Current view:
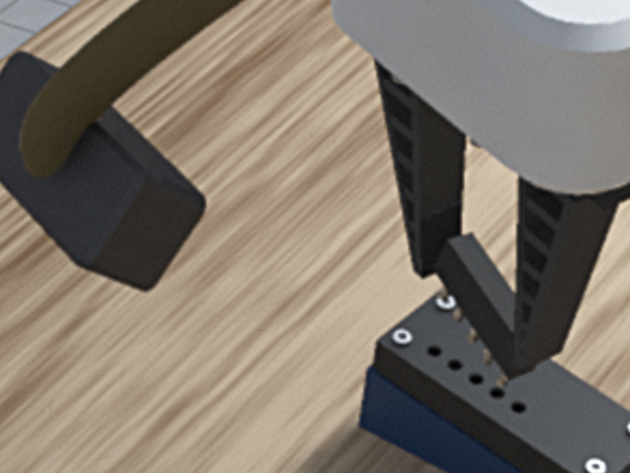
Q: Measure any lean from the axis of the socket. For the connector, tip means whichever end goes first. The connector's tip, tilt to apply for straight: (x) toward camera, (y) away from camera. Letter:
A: x
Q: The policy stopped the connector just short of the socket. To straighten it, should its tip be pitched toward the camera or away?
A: Its tip should be pitched toward the camera.
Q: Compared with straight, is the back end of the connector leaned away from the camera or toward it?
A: Toward the camera
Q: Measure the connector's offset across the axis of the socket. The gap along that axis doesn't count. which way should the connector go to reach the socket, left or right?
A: right
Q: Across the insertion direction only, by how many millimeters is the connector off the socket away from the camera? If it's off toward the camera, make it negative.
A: -5.0 mm
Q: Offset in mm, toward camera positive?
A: 5.0 mm
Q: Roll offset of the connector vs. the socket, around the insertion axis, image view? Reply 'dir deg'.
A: cw 16
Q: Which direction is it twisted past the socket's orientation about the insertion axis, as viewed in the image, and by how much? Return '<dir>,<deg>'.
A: clockwise,16
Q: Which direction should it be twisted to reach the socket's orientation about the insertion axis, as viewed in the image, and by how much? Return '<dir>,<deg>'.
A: counterclockwise,16
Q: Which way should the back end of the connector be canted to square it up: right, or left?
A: It should be canted left.
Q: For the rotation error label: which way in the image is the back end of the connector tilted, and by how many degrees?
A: Right, 11°
